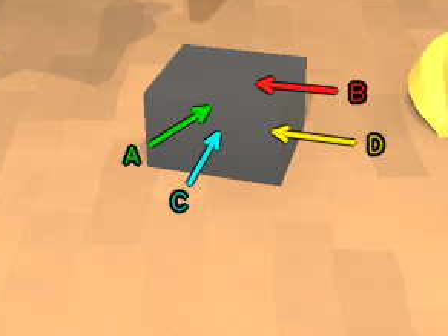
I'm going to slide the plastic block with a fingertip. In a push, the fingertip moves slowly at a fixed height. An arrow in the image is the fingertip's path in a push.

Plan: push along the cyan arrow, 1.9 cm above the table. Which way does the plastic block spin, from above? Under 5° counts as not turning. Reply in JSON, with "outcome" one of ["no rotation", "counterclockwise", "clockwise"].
{"outcome": "no rotation"}
